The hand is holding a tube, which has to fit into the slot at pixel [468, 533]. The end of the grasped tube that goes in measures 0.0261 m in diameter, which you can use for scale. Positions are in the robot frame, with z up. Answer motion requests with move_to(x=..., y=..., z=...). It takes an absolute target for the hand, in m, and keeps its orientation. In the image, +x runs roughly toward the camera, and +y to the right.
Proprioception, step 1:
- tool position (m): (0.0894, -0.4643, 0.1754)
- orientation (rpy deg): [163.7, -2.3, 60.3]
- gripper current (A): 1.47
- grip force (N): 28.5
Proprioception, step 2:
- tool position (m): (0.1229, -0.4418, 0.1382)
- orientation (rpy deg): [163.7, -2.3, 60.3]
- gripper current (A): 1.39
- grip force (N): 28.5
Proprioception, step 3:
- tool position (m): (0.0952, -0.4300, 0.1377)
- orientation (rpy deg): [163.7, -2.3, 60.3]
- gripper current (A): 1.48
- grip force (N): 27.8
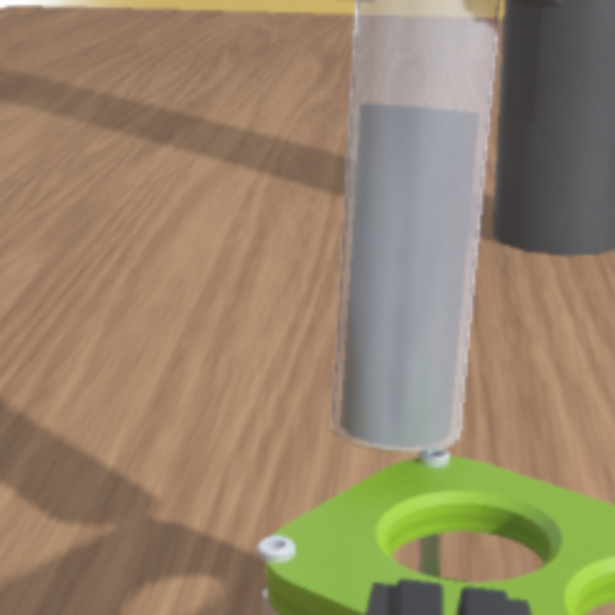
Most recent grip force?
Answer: 27.8 N
